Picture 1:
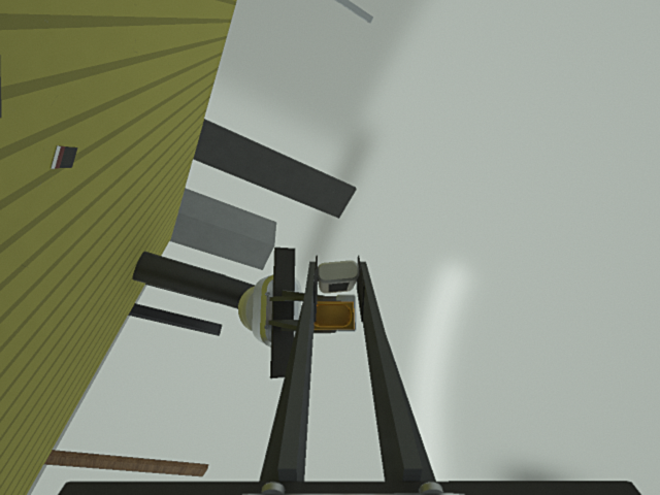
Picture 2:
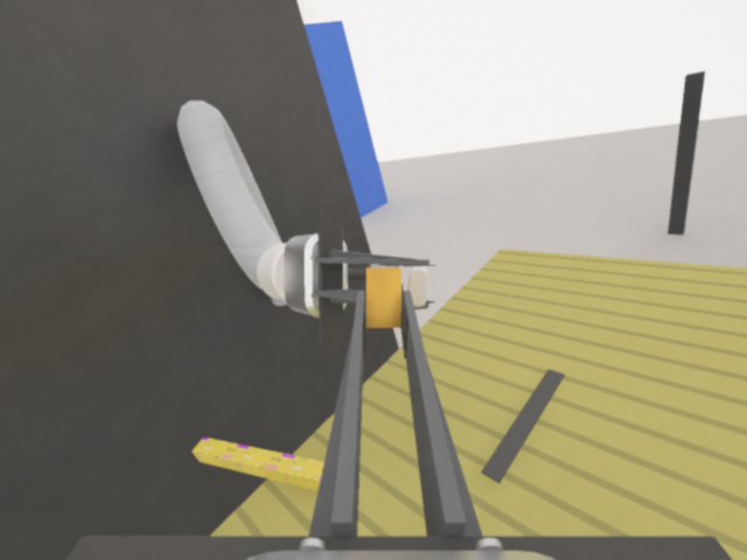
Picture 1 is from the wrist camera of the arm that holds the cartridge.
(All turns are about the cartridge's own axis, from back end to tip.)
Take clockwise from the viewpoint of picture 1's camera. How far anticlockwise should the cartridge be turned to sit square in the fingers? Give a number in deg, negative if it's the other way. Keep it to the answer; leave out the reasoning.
-5.5

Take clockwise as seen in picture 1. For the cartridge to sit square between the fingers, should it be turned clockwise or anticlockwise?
clockwise

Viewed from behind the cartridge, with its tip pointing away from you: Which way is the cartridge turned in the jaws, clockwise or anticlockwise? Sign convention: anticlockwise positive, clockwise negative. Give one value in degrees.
5.5
